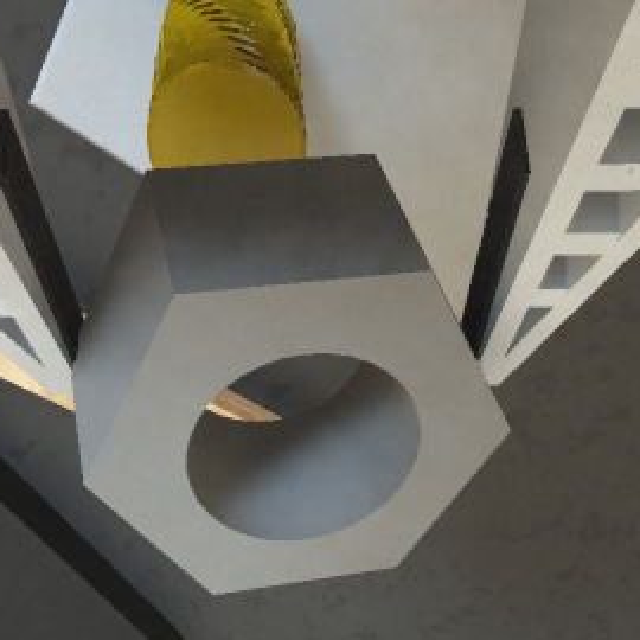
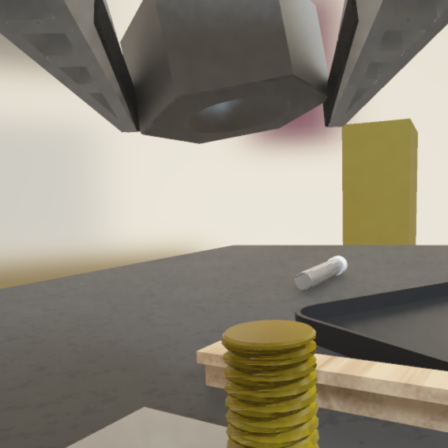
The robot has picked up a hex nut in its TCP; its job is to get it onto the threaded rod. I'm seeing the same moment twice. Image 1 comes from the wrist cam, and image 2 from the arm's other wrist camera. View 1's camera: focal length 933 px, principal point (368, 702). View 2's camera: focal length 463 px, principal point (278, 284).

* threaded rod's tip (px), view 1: (227, 152)
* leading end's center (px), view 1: (269, 334)
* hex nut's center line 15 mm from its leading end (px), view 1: (301, 440)
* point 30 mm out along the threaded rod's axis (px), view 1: (223, 277)
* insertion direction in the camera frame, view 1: [-0.08, -0.79, 0.61]
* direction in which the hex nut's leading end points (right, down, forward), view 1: [-0.24, -0.82, 0.52]
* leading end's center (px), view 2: (238, 116)
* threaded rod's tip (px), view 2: (269, 330)
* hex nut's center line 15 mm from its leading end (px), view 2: (221, 34)
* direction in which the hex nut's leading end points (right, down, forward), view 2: [0.20, 0.98, 0.09]
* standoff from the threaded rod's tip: 42.1 mm
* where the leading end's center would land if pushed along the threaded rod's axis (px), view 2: (247, 332)
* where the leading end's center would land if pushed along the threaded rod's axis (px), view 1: (263, 146)

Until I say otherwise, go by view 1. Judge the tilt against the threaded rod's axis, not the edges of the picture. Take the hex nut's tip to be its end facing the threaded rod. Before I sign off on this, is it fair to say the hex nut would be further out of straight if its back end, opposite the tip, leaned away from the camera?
Yes

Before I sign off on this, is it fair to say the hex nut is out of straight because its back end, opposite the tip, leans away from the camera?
Yes

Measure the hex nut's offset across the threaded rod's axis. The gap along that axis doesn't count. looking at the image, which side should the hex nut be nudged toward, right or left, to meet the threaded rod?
left

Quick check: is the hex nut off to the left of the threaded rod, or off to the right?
It's off to the right.

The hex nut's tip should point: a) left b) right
b

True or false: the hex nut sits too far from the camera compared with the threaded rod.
False

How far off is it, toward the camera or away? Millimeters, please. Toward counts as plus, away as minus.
+1.0 mm

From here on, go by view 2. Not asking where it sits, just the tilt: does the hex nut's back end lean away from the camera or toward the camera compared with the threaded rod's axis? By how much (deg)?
away, 4.4°

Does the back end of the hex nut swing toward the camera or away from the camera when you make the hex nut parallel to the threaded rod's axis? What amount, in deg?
toward, 4.4°

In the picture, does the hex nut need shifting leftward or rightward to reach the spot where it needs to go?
It needs shifting rightward.

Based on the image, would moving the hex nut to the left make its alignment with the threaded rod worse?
Yes
